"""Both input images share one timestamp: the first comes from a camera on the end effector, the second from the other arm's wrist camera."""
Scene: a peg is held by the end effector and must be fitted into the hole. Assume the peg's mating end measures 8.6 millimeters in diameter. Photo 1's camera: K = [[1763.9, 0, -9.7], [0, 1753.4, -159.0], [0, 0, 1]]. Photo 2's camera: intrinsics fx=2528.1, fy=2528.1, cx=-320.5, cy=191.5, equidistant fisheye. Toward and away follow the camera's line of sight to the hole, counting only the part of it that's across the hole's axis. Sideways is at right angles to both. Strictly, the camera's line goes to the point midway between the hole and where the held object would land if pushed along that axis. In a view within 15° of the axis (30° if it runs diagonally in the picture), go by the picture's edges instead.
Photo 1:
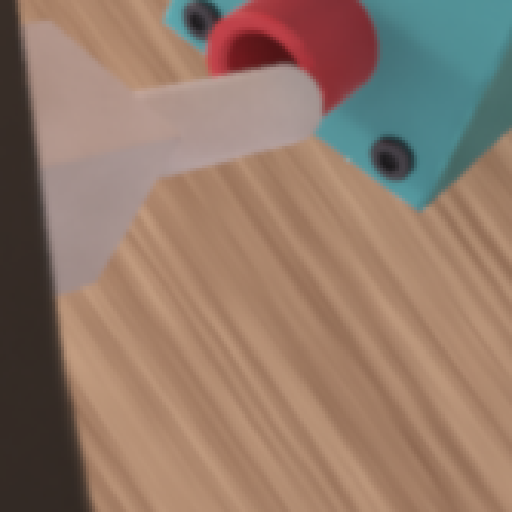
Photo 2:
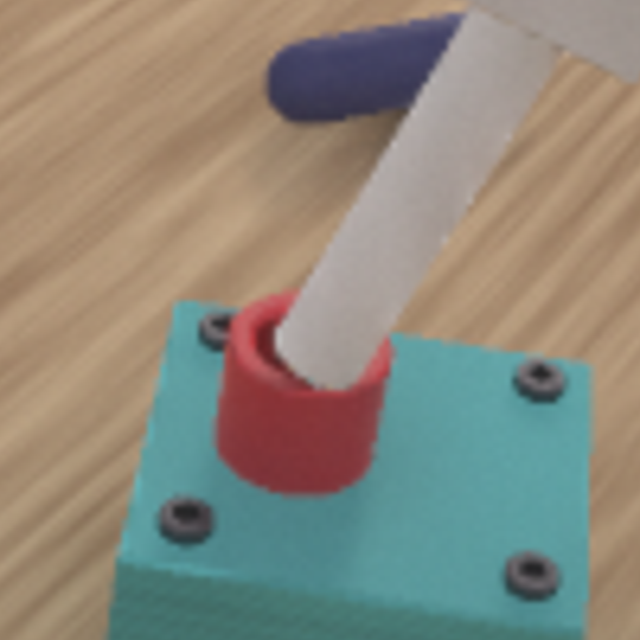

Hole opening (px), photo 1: (261, 76)
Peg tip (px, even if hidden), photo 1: (290, 103)
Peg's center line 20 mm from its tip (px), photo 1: (195, 124)
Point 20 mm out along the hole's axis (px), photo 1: (155, 154)
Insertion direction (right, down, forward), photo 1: [0.66, -0.32, 0.68]
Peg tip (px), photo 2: (313, 361)
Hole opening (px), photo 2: (311, 340)
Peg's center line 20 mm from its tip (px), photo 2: (419, 191)
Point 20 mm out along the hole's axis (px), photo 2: (339, 161)
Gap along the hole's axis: 1.4 mm
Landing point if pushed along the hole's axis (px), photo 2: (311, 373)
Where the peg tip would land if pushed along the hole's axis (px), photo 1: (297, 98)
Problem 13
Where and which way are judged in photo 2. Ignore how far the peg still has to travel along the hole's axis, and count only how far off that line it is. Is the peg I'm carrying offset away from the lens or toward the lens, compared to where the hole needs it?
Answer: It's offset toward the lens.
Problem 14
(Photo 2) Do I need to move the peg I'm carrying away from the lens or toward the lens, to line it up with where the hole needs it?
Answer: I need to move it away from the lens.
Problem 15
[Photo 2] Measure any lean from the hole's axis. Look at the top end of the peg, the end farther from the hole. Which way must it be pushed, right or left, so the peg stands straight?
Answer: Left
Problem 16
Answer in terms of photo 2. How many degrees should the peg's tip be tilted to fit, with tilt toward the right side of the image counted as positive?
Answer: 20°
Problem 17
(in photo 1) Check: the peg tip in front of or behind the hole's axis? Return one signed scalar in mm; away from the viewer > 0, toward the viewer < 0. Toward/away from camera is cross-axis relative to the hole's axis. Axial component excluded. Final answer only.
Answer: -2.3
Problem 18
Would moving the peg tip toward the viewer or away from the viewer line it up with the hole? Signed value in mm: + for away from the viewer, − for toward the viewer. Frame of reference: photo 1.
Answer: 2.3
